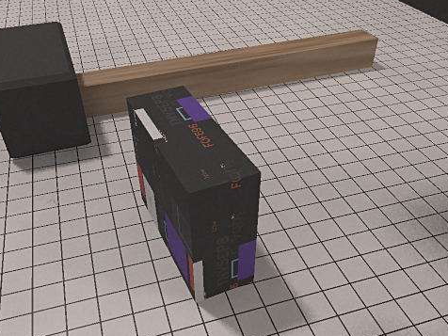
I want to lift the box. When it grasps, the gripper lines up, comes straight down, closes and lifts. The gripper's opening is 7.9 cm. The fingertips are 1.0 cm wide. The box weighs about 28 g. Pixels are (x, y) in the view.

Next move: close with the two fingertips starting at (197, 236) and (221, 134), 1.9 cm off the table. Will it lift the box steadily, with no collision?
No
